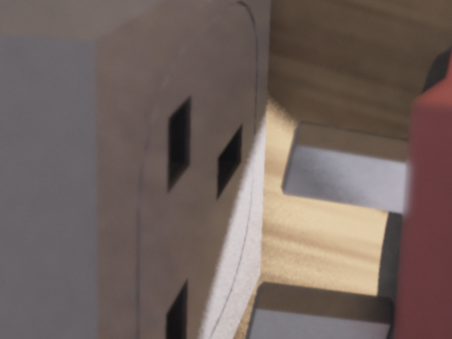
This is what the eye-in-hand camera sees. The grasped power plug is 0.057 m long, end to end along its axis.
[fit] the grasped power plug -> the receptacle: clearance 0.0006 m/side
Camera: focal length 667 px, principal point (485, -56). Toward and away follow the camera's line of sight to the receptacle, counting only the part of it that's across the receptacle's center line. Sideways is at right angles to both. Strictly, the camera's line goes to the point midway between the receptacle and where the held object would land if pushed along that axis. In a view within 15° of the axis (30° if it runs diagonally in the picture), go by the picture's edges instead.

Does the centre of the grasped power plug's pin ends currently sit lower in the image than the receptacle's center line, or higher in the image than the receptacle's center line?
higher
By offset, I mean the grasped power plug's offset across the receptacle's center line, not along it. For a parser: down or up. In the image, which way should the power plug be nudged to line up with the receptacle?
down
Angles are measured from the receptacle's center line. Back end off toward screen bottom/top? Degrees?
Toward screen bottom, 5°
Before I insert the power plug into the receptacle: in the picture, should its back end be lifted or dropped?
Lifted
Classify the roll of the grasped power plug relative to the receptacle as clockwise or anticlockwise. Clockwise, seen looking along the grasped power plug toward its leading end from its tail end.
anticlockwise
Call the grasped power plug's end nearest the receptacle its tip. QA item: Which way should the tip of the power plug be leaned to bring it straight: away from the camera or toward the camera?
The tip should be leaned 10° away from the camera.
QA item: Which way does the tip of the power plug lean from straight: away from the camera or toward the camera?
The tip leans 10° toward the camera.
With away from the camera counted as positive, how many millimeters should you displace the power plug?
-2.1 mm
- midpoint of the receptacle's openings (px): (209, 190)
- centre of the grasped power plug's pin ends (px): (282, 184)
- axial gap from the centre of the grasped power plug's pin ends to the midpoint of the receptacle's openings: 8.1 mm
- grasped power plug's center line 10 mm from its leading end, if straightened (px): (362, 189)
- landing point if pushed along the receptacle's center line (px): (216, 180)
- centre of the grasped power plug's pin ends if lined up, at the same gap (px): (277, 194)
